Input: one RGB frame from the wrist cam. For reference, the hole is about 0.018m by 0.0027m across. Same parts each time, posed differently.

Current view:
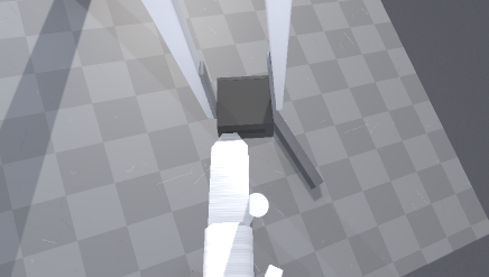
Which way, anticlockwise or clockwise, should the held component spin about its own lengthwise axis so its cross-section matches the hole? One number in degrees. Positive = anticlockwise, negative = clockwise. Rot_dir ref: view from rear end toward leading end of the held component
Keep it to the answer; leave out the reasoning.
0

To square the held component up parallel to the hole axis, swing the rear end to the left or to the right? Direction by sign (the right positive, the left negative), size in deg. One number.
2
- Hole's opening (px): [245, 131]
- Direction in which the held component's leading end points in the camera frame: [-0.03, -0.85, 0.53]
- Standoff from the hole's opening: 0 mm

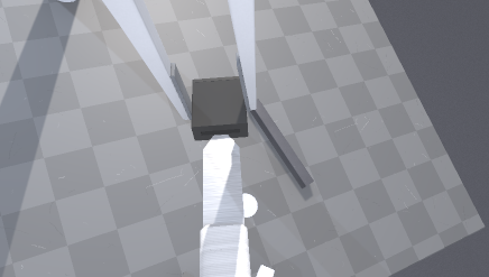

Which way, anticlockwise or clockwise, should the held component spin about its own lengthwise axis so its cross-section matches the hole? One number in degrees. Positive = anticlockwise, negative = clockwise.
0

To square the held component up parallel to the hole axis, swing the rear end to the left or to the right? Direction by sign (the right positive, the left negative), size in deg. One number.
0
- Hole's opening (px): [220, 132]
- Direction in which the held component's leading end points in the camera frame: [-0.08, -0.84, 0.54]
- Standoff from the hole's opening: 2 mm

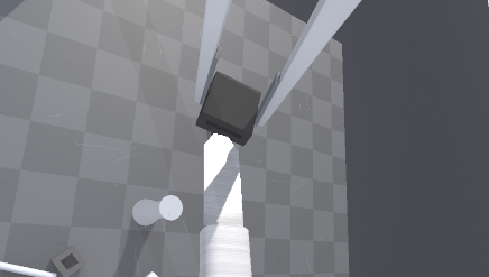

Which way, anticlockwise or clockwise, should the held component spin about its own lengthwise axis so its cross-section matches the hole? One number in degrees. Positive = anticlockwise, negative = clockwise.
-2

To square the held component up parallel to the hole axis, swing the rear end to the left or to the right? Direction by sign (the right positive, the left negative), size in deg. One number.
-14
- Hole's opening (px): [223, 129]
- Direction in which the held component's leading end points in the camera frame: [-0.08, -0.84, 0.54]
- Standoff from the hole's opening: 4 mm

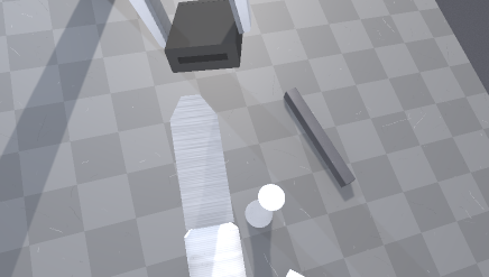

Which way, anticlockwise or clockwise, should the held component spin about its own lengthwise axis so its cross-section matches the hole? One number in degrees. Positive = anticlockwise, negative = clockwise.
15

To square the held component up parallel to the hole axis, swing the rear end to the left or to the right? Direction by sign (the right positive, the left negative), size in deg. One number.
-19
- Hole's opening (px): [202, 58]
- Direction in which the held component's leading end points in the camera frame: [-0.16, -0.98, 0.09]
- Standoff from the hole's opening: 13 mm

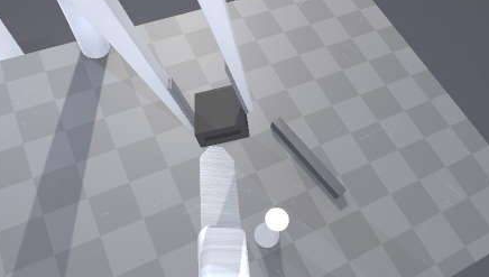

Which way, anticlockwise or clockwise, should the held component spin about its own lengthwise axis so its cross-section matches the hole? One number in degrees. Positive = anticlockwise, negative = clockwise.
27

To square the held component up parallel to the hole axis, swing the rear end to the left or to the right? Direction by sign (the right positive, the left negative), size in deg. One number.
0
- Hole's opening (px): [222, 135]
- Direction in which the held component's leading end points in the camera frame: [-0.11, -0.78, 0.62]
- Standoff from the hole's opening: 7 mm

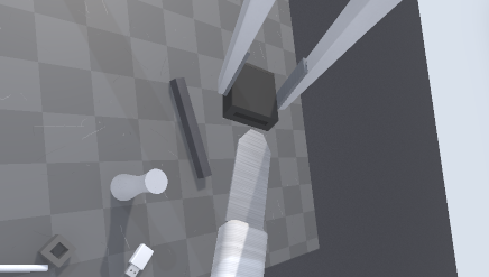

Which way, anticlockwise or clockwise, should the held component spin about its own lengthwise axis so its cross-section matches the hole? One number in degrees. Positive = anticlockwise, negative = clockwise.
0

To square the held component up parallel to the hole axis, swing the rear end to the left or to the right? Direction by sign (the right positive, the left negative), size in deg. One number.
9
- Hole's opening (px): [251, 118]
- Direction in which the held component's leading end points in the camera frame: [0.11, -0.86, 0.50]
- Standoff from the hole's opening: 10 mm

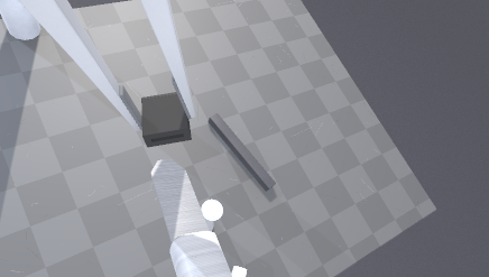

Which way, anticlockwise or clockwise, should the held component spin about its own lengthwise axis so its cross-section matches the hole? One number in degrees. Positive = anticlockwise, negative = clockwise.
23

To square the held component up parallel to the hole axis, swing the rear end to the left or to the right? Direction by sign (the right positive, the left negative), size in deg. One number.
-11
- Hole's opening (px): [167, 137]
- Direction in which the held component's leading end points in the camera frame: [-0.39, -0.70, 0.60]
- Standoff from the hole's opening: 28 mm
